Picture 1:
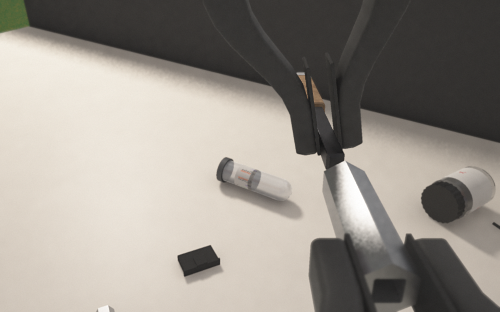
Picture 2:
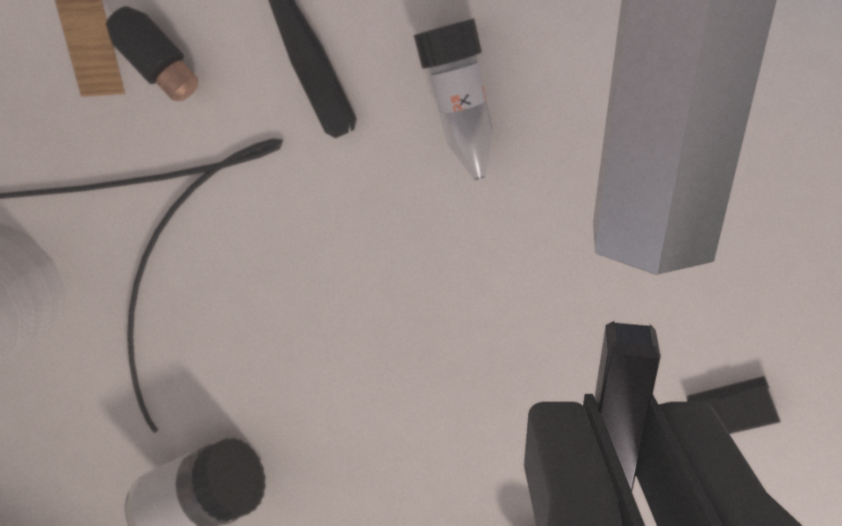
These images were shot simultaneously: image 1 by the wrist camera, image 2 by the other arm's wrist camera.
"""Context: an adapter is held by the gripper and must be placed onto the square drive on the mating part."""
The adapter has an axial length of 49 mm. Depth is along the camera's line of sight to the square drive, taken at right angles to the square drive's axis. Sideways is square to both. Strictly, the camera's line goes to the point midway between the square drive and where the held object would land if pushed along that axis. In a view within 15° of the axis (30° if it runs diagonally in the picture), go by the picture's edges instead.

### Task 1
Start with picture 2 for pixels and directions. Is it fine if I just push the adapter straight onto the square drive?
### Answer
Yes. It's lined up and straight, so guide it straight on.
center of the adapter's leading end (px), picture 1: (342, 180)
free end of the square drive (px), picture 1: (335, 163)
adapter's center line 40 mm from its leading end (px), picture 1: (377, 264)
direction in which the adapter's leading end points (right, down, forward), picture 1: [0.02, -0.42, 0.91]
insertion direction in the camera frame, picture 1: [0.02, -0.42, 0.91]
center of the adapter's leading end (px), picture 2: (649, 243)
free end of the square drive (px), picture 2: (633, 333)
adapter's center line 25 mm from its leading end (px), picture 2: (690, 19)
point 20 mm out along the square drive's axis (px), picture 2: (659, 188)
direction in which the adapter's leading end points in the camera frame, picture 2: [0.02, 0.86, 0.51]
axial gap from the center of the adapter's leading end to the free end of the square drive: 13 mm
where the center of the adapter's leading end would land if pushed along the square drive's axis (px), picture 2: (633, 334)
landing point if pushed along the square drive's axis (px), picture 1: (335, 162)

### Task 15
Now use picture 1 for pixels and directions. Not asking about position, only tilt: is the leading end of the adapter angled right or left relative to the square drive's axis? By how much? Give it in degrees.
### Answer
0 degrees
